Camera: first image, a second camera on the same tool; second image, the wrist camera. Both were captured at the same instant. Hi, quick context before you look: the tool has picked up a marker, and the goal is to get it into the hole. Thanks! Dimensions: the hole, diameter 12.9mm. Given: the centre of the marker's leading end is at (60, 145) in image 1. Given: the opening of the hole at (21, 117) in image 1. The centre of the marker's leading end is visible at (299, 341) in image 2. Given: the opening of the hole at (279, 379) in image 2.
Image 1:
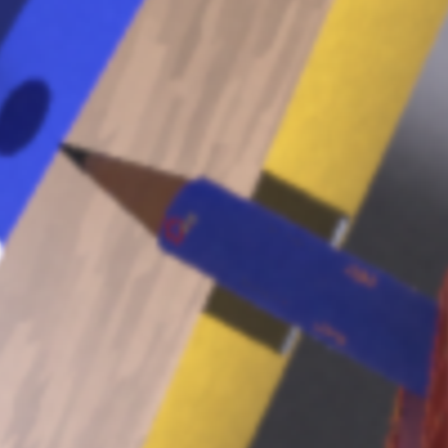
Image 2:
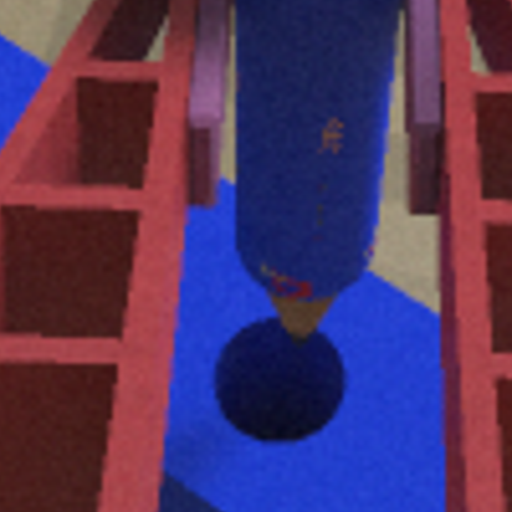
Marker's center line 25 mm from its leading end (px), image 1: (203, 224)
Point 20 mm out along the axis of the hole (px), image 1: (135, 178)
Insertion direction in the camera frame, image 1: [-0.87, -0.45, 0.17]
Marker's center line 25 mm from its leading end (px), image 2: (306, 216)
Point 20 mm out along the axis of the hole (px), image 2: (281, 286)
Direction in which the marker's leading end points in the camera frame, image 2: [-0.03, 0.65, 0.76]
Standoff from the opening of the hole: 6.5 mm
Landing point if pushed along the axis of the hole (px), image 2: (298, 369)
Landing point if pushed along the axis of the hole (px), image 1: (24, 126)
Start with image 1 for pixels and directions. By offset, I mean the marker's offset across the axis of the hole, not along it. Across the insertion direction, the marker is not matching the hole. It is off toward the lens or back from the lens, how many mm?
Back from the lens, 1.9 mm.
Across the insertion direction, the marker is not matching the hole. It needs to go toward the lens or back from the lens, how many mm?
Toward the lens, 1.9 mm.
